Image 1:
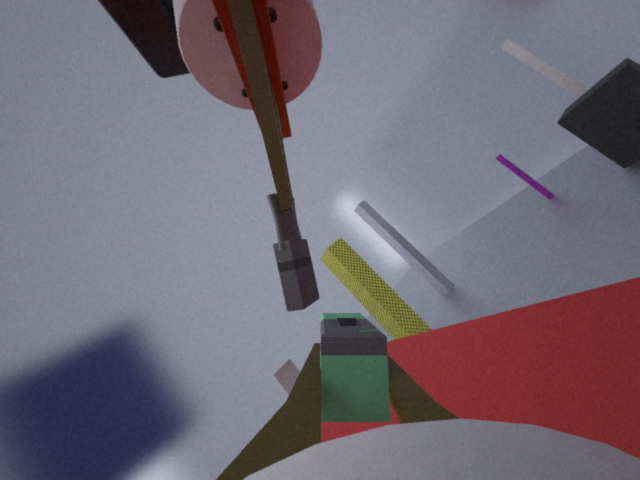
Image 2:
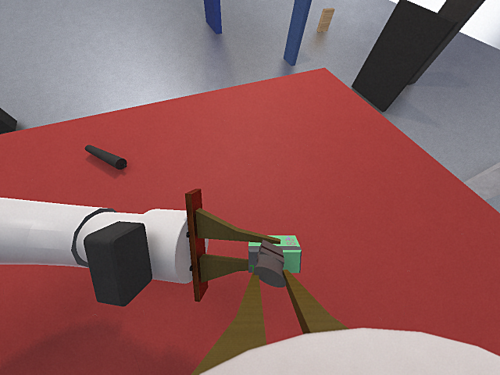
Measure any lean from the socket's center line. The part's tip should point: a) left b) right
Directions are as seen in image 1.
a

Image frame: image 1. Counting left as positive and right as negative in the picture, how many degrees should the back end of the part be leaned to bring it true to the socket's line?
-13°

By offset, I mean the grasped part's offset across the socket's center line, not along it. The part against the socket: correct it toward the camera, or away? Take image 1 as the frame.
away

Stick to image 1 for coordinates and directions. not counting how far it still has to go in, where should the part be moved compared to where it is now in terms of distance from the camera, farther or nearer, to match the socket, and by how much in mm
farther, 2.1 mm

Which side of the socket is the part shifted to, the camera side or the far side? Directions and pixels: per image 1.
The camera side, 2.1 mm.

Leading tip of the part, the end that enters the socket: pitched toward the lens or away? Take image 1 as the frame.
Away

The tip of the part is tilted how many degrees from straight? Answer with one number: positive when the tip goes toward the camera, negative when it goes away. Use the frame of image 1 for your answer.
-6°

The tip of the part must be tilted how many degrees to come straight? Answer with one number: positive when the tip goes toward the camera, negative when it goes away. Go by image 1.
+6°

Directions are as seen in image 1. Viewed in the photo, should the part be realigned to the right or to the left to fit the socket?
Right
